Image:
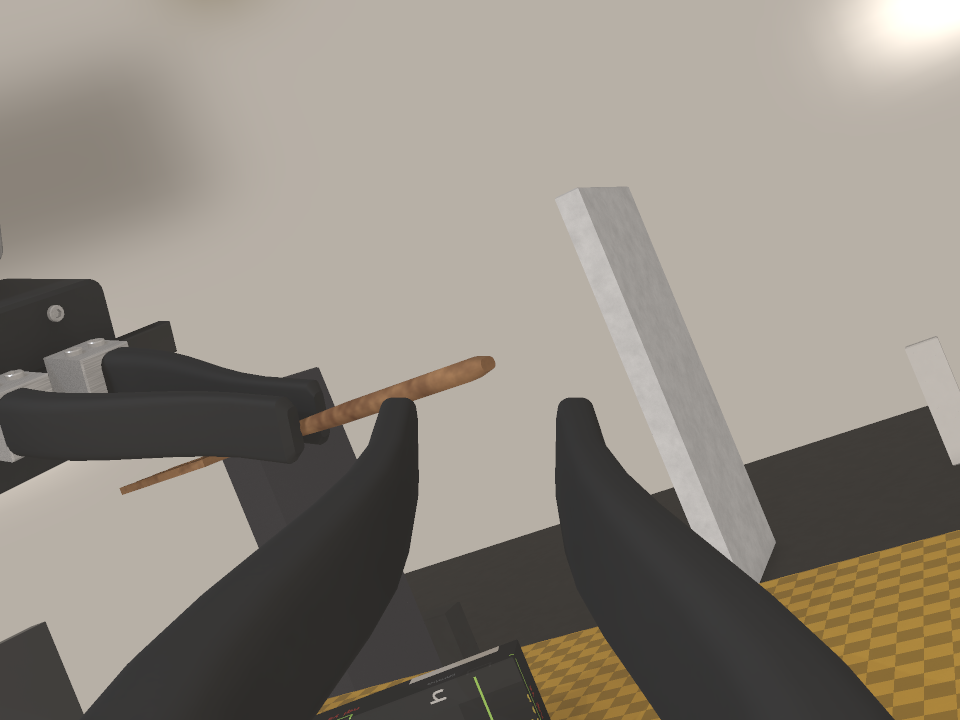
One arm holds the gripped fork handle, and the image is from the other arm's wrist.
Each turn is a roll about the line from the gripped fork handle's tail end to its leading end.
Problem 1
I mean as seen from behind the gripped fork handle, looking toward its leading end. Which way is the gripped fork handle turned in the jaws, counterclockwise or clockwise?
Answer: Counterclockwise
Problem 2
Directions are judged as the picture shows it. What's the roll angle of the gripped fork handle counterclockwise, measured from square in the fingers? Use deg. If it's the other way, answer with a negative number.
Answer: -7
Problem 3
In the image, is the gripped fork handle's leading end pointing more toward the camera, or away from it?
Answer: Toward
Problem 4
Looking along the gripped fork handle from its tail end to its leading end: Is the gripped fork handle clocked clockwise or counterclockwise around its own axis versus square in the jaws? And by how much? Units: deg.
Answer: 7° counterclockwise
